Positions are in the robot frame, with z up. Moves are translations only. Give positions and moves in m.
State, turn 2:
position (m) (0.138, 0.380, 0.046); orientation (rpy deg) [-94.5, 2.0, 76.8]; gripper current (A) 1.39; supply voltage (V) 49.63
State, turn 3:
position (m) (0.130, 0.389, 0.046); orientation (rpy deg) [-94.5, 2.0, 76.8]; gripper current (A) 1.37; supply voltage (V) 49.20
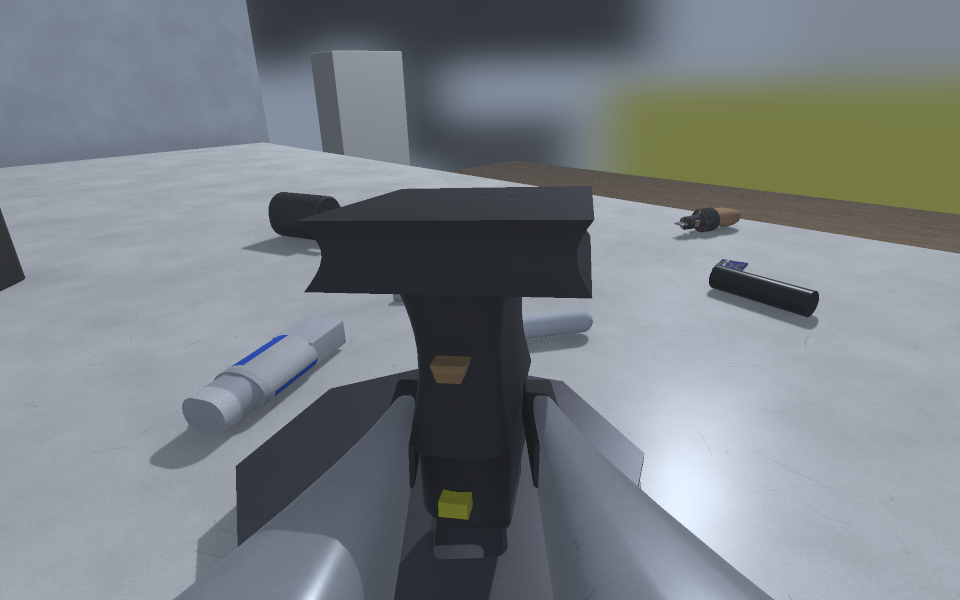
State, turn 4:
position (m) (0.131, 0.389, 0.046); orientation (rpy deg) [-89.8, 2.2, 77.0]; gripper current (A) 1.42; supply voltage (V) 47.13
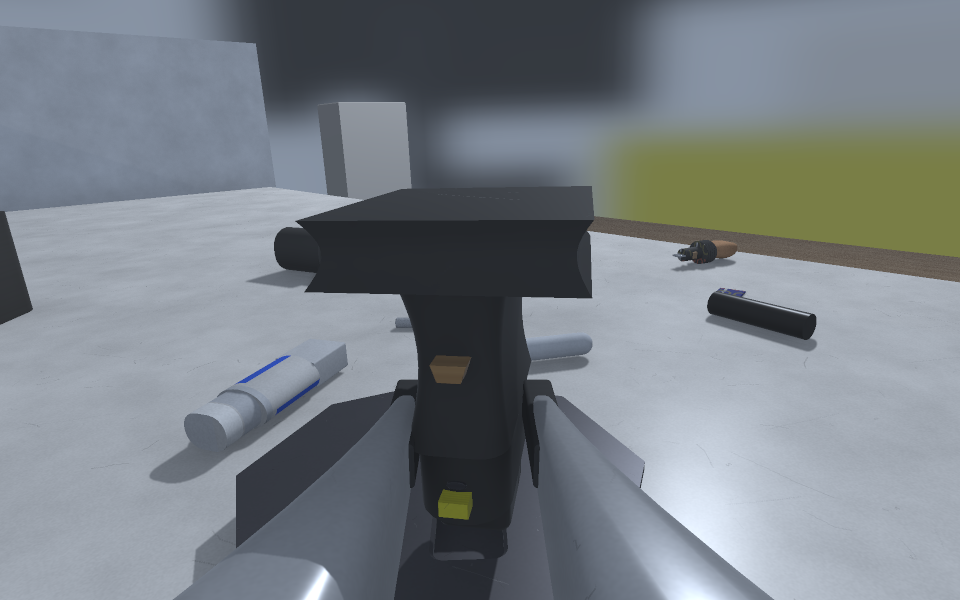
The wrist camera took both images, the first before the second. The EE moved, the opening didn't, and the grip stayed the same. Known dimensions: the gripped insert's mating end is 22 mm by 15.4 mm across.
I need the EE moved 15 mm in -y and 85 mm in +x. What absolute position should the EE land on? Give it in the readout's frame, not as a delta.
(0.216, 0.374, 0.046)

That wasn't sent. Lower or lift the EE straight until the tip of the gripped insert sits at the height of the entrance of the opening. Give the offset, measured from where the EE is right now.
(0.000, 0.000, -0.011)

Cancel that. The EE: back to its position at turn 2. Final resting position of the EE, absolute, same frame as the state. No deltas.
(0.138, 0.380, 0.046)
